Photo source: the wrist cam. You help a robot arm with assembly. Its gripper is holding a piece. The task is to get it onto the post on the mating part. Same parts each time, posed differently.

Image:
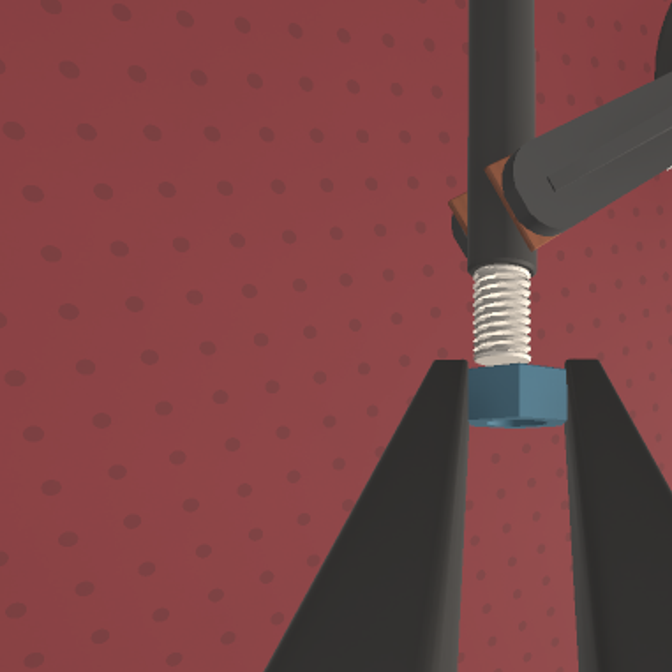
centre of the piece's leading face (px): (516, 373)
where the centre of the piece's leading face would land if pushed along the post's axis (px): (516, 363)

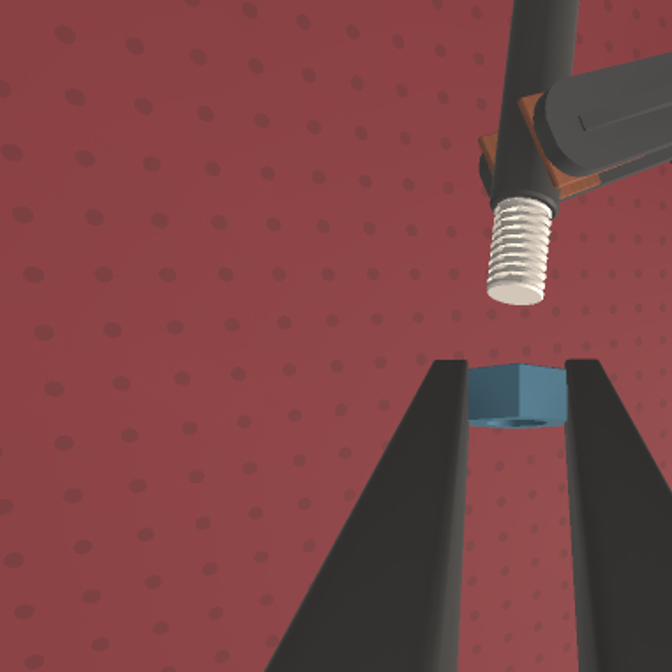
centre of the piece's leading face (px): (516, 373)
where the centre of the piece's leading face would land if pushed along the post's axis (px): (523, 304)

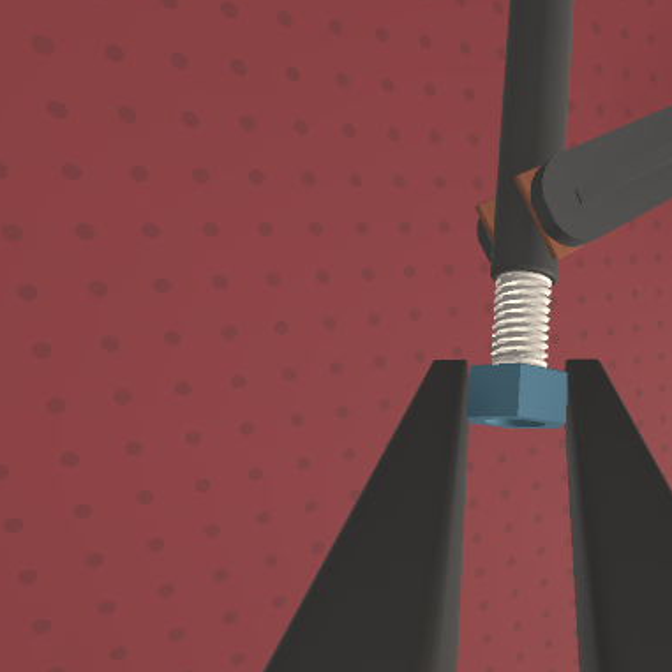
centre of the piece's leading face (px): (518, 373)
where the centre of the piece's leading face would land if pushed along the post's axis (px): (518, 366)

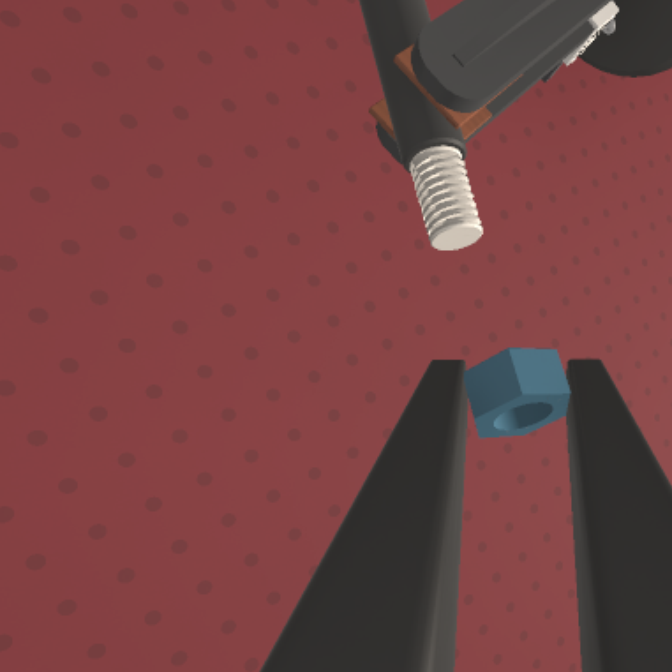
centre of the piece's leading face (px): (510, 372)
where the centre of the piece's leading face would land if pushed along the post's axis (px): (471, 230)

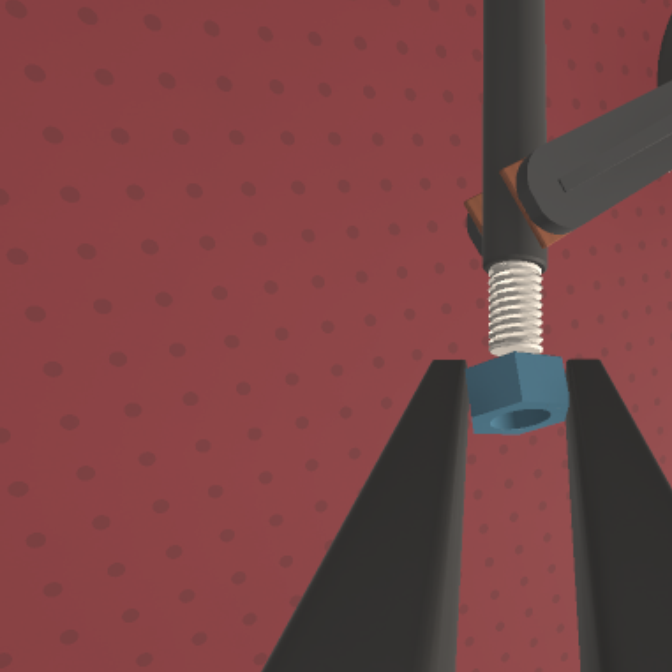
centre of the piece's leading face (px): (512, 372)
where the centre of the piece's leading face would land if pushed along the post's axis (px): (512, 346)

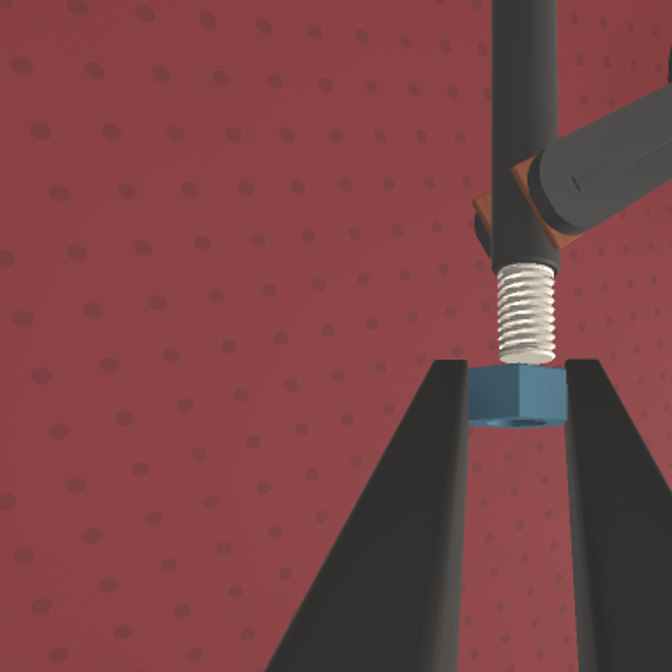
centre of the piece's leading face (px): (516, 373)
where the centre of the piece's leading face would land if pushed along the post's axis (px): (516, 360)

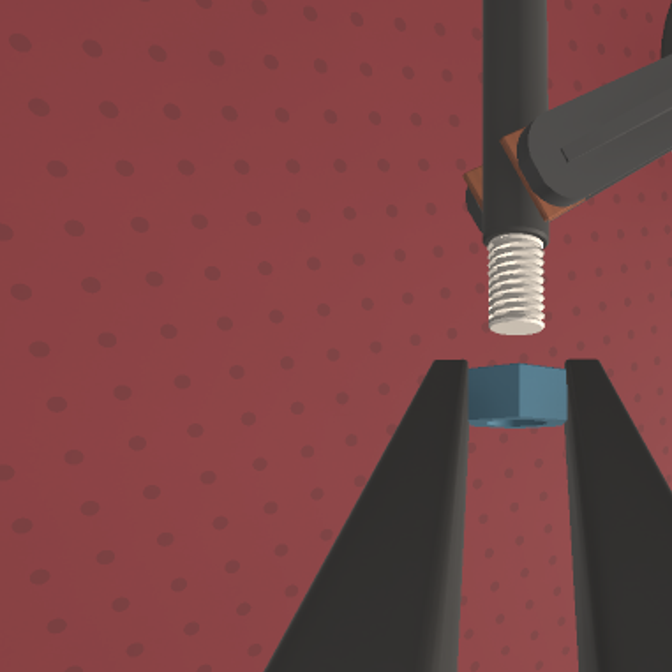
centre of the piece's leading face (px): (516, 373)
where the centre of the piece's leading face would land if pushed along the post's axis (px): (516, 328)

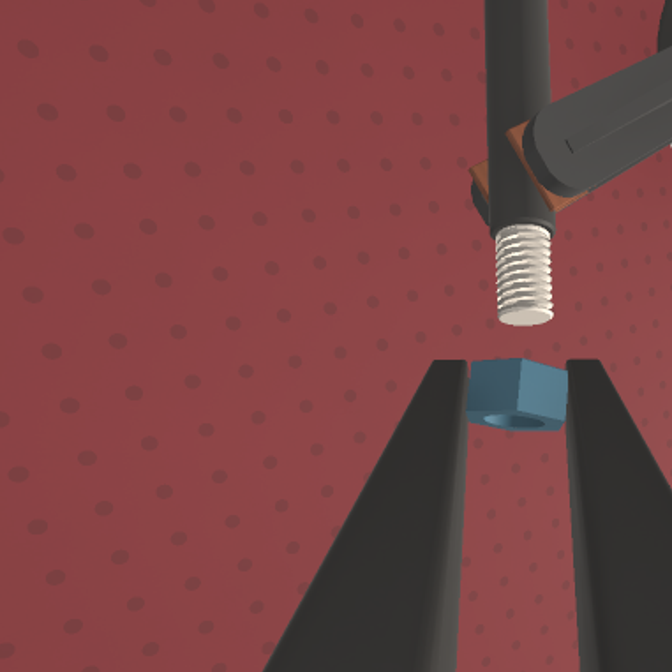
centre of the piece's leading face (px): (519, 373)
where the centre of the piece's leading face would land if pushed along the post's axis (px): (517, 316)
